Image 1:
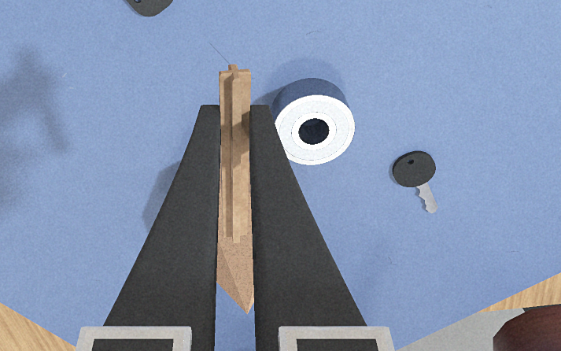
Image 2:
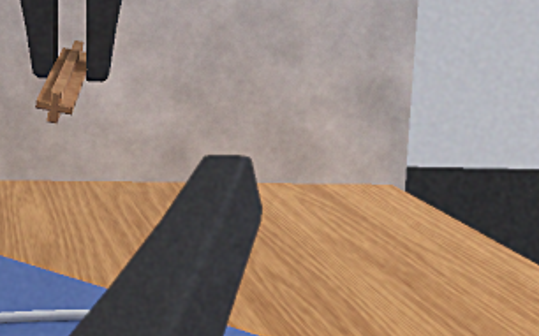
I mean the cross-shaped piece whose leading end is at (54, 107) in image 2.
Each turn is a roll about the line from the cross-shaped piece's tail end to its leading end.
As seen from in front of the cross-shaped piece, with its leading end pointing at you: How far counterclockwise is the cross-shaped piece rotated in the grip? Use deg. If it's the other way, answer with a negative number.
-8.4
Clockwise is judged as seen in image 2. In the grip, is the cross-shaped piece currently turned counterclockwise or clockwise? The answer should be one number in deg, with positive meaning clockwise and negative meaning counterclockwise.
8.4
